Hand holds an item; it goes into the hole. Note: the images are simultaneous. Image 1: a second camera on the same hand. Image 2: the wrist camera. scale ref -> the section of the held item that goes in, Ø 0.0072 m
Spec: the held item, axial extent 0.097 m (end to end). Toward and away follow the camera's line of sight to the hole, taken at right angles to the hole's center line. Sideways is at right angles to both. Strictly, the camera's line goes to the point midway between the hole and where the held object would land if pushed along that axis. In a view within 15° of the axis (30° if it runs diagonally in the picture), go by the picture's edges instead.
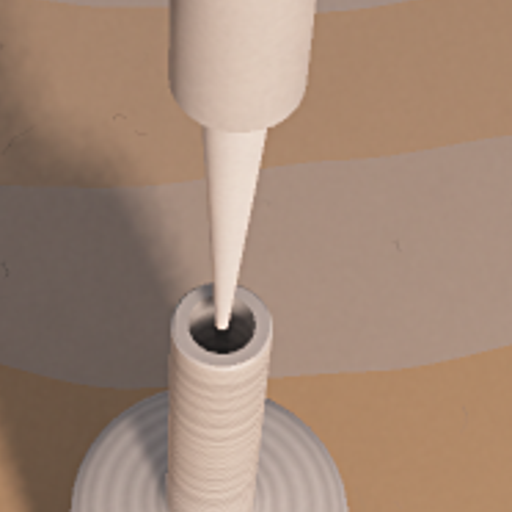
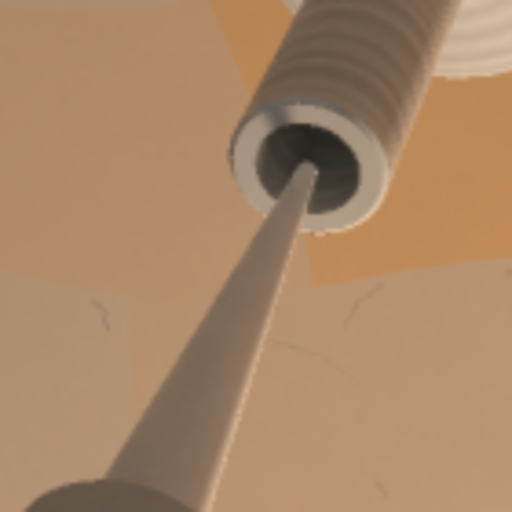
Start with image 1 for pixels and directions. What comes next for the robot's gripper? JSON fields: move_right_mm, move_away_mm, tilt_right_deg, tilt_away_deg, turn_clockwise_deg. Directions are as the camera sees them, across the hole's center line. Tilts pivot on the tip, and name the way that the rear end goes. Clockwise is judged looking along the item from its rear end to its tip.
{"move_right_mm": 0.0, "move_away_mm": 0.0, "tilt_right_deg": 0, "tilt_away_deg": 0, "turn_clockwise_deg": 0}

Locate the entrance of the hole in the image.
(221, 324)

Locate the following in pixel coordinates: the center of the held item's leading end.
(222, 323)

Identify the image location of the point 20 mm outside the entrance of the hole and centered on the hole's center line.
(228, 227)

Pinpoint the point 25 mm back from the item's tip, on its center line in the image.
(229, 200)

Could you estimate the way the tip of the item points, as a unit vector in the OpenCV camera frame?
[0.00, 0.60, 0.80]

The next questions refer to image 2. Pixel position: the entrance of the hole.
(307, 169)

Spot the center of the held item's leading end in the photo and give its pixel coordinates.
(307, 170)

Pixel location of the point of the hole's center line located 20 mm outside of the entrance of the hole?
(237, 320)

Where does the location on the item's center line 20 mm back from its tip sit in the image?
(236, 322)

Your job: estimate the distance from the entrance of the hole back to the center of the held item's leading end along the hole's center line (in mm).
0.2

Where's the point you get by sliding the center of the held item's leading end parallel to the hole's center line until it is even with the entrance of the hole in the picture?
(308, 169)

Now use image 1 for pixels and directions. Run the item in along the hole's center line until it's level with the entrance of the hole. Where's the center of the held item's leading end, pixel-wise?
(221, 324)

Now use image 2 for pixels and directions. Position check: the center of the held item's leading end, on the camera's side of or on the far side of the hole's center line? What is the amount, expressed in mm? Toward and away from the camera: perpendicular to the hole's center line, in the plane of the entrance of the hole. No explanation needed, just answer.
0.0 mm
